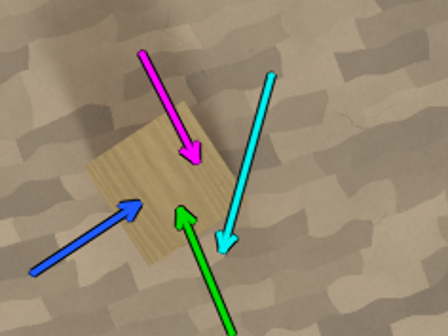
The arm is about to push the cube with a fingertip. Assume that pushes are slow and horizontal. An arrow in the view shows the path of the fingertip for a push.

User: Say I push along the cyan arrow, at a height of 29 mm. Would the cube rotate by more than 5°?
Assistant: Yes.
